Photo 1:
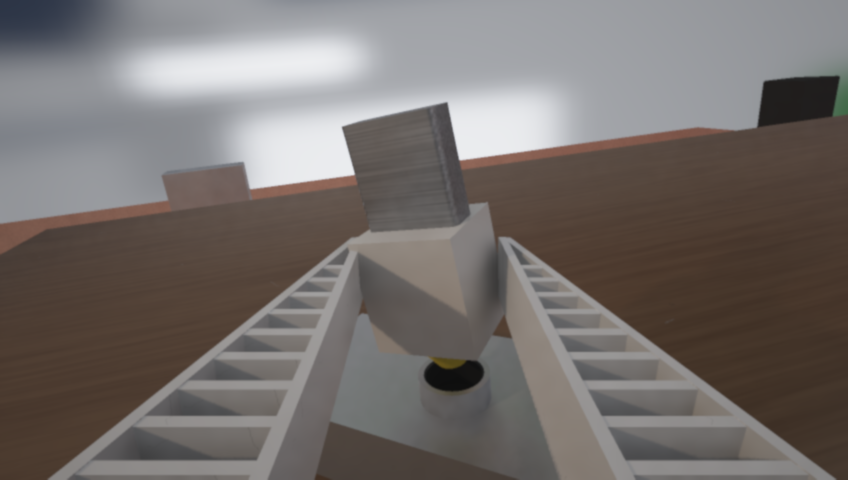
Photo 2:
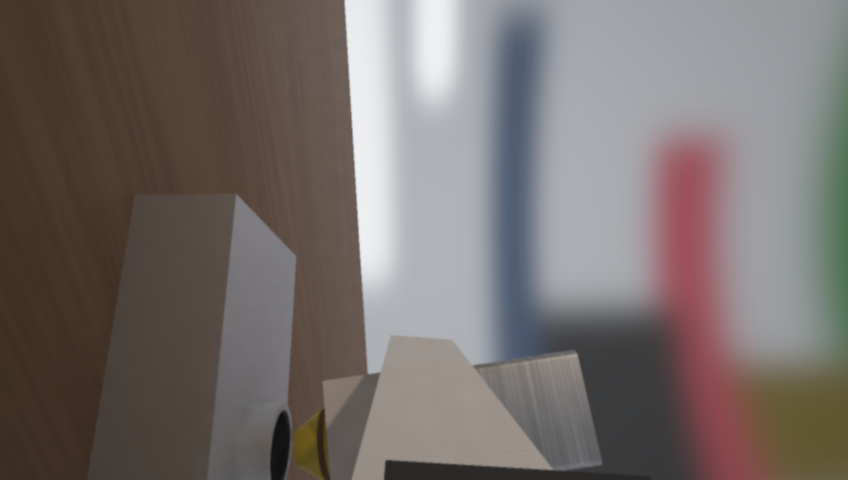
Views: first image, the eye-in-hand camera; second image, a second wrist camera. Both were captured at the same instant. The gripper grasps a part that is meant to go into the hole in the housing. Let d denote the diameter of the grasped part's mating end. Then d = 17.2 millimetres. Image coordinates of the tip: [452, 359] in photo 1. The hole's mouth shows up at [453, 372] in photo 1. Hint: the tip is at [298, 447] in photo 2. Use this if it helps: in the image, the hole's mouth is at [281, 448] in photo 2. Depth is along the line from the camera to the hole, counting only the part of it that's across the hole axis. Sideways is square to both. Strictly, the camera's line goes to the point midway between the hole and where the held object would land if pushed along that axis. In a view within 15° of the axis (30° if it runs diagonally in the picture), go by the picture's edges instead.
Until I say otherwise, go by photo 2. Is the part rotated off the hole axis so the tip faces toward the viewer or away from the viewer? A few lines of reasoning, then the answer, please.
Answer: If it were straight, the part would be seen about 78° from end-on
It's seen about 74° from end-on
Its rear end leans 78 - 74 = 4° toward the viewer, so its tip points away from the viewer
So: Away
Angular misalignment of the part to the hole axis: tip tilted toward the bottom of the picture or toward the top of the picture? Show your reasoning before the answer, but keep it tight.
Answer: Tip at [298, 447]
50 mm back along its center line: [489, 418]
If it were straight, that would be at [490, 443]
The difference has a component of 24.0 px toward the top of the picture
At about 4.14 px/mm, that's 24.0 / 4.14 = 5.8 mm
Its rear end leans asin(5.8 / 50) = 7° that way, so its tip points toward the bottom of the picture
So: Down
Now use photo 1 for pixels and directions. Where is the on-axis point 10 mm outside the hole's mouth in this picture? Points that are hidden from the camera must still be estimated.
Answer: [451, 344]
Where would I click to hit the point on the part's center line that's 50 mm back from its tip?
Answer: [415, 205]
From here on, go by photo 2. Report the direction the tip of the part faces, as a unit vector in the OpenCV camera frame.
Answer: [-0.99, 0.14, -0.02]
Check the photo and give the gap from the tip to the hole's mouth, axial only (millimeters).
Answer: 4.5 mm
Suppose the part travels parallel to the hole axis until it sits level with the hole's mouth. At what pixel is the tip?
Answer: [281, 448]
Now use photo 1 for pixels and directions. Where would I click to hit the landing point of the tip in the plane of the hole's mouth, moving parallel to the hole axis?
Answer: [453, 372]
